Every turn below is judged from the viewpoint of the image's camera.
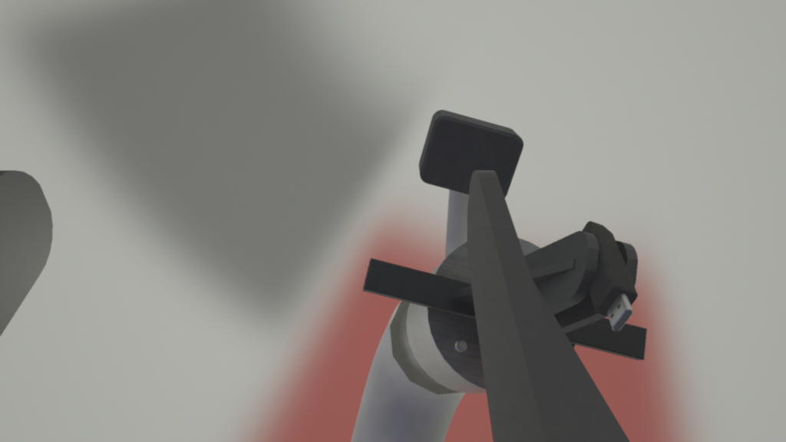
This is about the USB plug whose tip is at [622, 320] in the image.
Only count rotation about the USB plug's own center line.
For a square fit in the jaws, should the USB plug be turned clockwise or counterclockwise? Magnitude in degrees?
counterclockwise, 4.6°
